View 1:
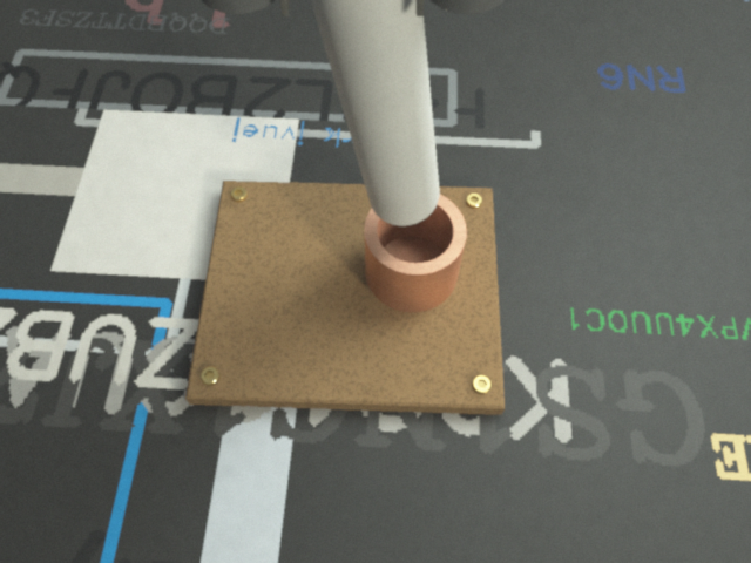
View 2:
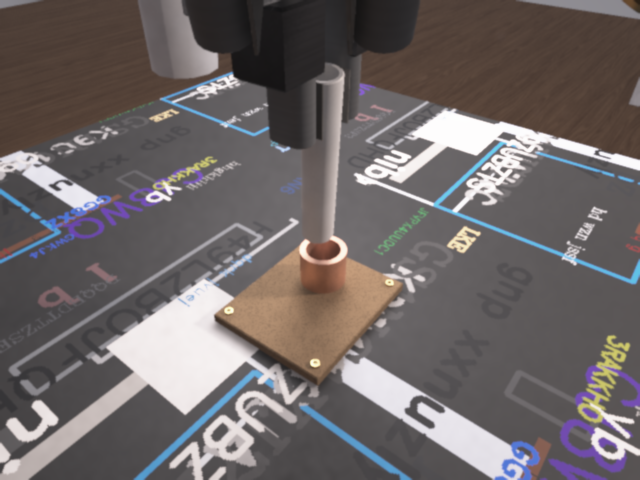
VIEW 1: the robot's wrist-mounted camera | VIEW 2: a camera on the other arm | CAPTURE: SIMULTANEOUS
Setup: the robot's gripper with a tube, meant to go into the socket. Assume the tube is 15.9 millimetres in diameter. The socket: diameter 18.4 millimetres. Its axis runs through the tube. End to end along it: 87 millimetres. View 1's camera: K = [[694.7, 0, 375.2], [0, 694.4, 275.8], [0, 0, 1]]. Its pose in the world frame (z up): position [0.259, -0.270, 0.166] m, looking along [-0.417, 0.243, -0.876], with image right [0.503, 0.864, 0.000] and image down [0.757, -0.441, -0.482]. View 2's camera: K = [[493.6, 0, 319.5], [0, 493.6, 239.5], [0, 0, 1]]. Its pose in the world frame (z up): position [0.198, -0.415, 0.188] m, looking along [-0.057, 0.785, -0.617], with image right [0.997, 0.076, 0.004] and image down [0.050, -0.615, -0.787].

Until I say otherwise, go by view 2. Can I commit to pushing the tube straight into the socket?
Not yet. Tilt the tube's back end 9.9° away from the camera, pivoting on its tip. Shift the tube 3 mm right and 2 mm away from the camera. Then slide it straight in.
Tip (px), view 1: (404,193)
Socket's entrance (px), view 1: (415,229)
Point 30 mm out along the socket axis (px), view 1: (422,149)
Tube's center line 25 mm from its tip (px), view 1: (392,131)
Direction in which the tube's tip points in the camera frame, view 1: [0.13, 0.37, 0.92]
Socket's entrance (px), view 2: (323,249)
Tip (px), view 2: (317,231)
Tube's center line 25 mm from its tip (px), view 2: (318,195)
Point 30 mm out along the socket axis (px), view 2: (323,200)
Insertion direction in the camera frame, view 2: [0.00, 0.79, 0.62]
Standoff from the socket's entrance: 13 mm
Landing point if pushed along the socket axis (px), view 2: (317,251)
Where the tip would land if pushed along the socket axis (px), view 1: (402,224)
